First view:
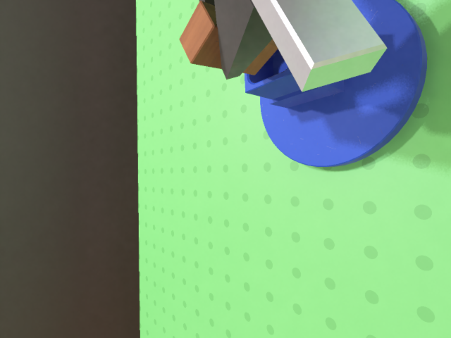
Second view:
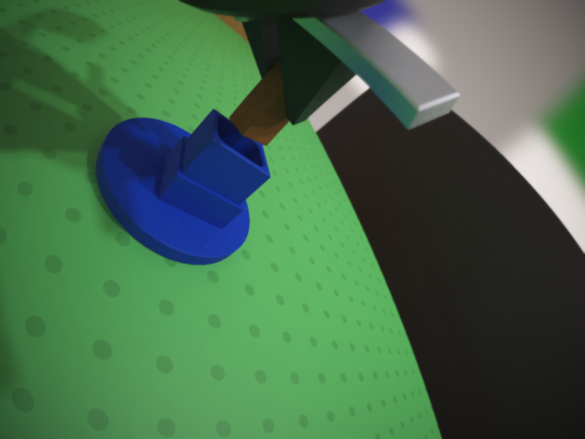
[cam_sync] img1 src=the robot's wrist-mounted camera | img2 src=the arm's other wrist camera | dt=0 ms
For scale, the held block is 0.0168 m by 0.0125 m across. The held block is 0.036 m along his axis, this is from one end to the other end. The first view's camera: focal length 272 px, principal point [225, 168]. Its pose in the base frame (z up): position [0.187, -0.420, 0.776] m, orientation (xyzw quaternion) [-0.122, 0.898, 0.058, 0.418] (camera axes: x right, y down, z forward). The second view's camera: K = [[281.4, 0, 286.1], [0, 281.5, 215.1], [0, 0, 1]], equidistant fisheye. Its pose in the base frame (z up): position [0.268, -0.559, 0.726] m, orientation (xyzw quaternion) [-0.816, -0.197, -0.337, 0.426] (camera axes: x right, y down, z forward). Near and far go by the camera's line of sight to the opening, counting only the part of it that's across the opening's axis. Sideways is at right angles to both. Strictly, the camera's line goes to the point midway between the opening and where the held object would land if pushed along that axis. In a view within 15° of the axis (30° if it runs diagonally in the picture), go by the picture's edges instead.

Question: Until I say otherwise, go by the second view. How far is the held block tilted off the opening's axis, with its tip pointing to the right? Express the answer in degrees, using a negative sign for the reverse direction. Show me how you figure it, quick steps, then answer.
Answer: Tip at [247, 132]
20 mm back along its center line: [280, 96]
If it were straight, that would be at [282, 99]
The difference has a component of 3.8 px to the left
At about 2.5 px/mm, that's 3.8 / 2.5 = 1.5 mm
Its back end leans asin(1.5 / 20) = 4° that way, so its tip points to the right
=> 4
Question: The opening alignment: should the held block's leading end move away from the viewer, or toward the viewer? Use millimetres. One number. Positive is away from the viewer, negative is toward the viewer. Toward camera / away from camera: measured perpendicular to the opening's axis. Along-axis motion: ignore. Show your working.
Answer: The second view: tip at [247, 132], opening at [241, 141]
The first view: tip at [260, 51], opening at [266, 55]
Let g be the gap along the axis, d the offset away from the second view's camera, and s the offset to the right in the second view
s ≈ -0.7 mm
In the second view it looks 4.4 mm out along the axis: 0.93 g + 0.36 d = 4.4
In the first view it looks -0.5 mm across the axis (down is positive): 0.98 d + 0.19 s = -0.5
Solving: g = 4.9 mm, d = -0.4 mm
=> 0.4
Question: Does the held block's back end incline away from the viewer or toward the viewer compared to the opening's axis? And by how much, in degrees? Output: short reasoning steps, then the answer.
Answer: If it were straight, the held block would be seen about 71° from end-on
It's seen about 76° from end-on
Its back end leans 76 - 71 = 5° away from the viewer, so its tip points toward the viewer
=> Away, 5 deg
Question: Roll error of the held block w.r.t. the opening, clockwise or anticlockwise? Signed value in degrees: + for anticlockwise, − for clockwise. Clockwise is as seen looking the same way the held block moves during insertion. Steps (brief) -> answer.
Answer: Across its tip, its midline runs from [241, 124] to [254, 141]
Matched to the opening, that would run from [245, 126] to [250, 138]
So it's rolled about 25° anticlockwise
=> 25
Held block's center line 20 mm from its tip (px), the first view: [227, 42]
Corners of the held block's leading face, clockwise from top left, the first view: [266, 26], [279, 46], [255, 74], [244, 55]
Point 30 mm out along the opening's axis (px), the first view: [213, 33]
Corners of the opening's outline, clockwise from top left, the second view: [218, 114], [259, 143], [265, 169], [219, 138]
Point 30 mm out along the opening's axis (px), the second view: [293, 91]
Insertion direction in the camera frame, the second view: [-0.72, 0.56, 0.41]
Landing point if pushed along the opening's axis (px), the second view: [240, 140]
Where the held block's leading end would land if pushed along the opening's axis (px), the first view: [267, 54]
